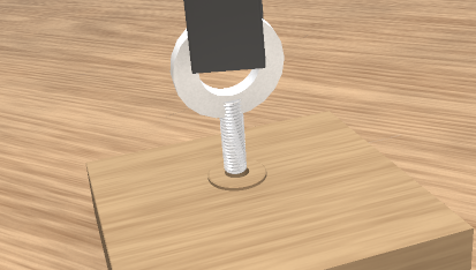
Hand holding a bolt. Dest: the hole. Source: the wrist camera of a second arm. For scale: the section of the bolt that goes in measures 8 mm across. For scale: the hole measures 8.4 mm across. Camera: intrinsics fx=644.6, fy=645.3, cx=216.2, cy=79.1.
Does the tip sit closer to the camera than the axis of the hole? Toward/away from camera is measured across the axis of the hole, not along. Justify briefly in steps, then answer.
Tip at (235, 167), hole at (237, 171)
Gap along the axis ≈ 1.0 mm
Pushed straight in, it lands at (235, 169)
Its miss has a component of 1.8 px farther from the camera
Scale that way ≈ 1.44 px/mm
Offset = 1.8 / 1.44 = 1.2 mm
Answer: No
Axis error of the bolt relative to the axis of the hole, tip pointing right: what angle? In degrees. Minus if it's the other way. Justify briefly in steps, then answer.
Tip at (235, 167)
30 mm back along its center line: (229, 92)
If it were straight, that would be at (228, 86)
The difference has a component of 0.7 px right
At about 3.1 px/mm, that's 0.7 / 3.1 = 0.2 mm
Its tail end leans asin(0.2 / 30) = 0° that way
Answer: 0
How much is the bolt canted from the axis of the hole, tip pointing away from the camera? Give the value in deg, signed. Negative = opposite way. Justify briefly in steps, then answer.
Tip at (235, 167)
30 mm back along its center line: (229, 92)
If it were straight, that would be at (228, 86)
The difference has a component of 5.5 px closer to the camera
At about 1.16 px/mm, that's 5.5 / 1.16 = 4.7 mm
Its tail end leans asin(4.7 / 30) = 9° that way, so its tip points farther from the camera
Answer: 9
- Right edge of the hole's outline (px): (249, 170)
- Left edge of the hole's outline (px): (224, 172)
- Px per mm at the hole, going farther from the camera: 1.4
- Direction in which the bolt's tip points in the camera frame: [0.08, 0.86, 0.50]
